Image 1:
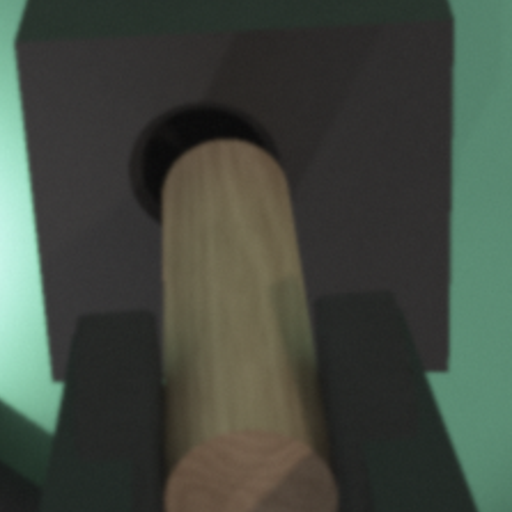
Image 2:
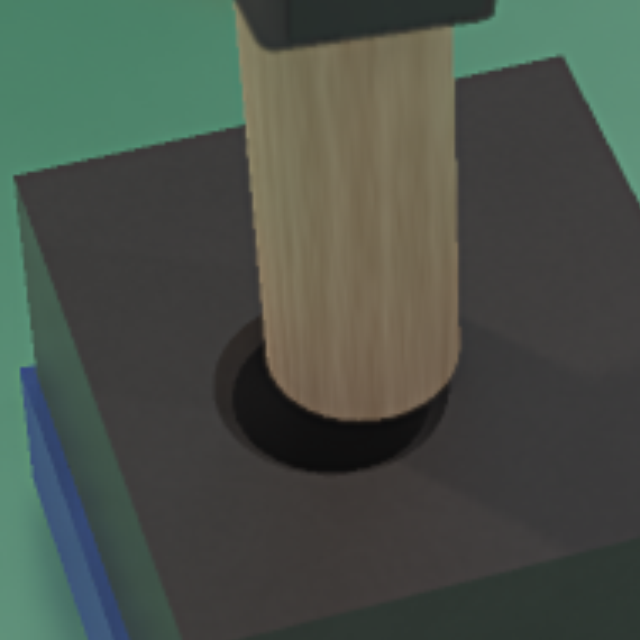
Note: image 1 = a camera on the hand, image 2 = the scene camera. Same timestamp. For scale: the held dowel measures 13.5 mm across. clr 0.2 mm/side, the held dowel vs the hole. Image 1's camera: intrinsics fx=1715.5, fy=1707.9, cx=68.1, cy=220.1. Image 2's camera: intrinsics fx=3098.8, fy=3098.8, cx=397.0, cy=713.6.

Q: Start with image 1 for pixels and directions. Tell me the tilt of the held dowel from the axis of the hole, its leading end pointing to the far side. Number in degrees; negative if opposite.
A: 2
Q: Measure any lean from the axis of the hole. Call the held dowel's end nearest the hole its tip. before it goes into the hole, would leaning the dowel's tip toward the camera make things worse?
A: no
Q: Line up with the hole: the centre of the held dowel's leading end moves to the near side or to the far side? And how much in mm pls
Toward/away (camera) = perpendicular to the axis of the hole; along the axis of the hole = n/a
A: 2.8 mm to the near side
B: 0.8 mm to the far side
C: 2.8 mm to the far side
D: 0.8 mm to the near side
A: A
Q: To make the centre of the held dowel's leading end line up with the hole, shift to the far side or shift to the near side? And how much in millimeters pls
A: near side, 2.8 mm
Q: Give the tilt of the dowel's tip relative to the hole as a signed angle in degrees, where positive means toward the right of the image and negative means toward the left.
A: -2°
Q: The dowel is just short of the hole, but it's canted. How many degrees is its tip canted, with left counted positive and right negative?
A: +2°
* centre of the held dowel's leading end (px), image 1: (225, 197)
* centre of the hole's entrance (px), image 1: (204, 171)
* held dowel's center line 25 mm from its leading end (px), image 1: (234, 307)
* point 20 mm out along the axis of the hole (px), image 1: (201, 261)
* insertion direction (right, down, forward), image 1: [0.08, -0.47, 0.88]
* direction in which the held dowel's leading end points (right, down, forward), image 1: [0.05, -0.43, 0.90]
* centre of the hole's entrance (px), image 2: (331, 384)
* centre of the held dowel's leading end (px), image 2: (362, 348)
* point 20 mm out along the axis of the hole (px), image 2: (331, 179)
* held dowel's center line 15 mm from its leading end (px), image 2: (354, 191)
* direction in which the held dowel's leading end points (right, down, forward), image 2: [0.03, 0.60, 0.80]
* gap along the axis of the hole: 0.5 mm
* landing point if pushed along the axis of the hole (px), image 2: (362, 353)
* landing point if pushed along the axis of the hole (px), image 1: (225, 194)
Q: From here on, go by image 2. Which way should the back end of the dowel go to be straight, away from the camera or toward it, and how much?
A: Toward the camera, 2 degrees.
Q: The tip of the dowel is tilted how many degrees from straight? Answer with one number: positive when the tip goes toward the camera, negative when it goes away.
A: +2°
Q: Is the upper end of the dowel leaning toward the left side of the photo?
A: Yes
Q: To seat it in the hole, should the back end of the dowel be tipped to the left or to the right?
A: right
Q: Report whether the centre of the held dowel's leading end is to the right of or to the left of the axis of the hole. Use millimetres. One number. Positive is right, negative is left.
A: 2.2
